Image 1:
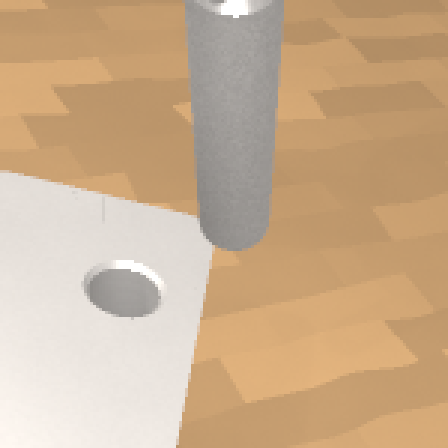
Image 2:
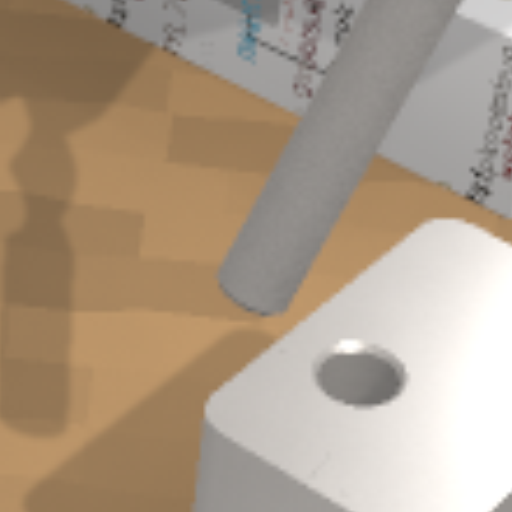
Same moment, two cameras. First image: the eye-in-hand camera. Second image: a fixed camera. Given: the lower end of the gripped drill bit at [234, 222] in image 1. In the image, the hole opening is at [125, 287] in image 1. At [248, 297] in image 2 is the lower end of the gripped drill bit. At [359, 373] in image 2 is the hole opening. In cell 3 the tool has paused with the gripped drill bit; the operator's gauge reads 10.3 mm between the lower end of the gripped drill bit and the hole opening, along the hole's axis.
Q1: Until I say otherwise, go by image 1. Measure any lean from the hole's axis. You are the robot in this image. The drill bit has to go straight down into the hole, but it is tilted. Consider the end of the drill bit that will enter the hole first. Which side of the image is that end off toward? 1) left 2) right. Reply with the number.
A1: 2

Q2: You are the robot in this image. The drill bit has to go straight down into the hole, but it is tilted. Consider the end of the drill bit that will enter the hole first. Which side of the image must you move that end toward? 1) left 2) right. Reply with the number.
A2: 1

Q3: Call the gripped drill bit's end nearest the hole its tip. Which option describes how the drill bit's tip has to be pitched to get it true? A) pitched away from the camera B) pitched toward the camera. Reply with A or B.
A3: B

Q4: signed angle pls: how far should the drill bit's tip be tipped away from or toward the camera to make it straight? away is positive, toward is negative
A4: -25°

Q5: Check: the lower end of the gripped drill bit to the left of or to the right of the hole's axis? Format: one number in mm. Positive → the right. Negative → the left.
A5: +13.9

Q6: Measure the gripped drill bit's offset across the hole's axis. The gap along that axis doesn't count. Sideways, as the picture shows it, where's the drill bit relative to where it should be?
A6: Too far right

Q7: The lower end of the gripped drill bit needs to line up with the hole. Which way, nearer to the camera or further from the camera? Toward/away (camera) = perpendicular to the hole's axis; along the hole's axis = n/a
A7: nearer

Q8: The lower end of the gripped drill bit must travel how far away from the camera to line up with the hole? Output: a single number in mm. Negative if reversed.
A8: -7.8
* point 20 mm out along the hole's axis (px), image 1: [143, 175]
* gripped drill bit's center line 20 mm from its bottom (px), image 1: [234, 142]
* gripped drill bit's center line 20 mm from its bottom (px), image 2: [319, 168]
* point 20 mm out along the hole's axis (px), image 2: [379, 258]
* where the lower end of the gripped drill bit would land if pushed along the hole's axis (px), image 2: [241, 355]
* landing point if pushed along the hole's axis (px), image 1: [220, 275]

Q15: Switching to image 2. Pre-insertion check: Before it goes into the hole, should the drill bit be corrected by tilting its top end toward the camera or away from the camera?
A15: Its top end should be tilted 17° toward the camera.

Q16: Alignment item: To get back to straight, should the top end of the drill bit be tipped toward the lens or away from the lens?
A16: The top end should be tipped 17° toward the lens.
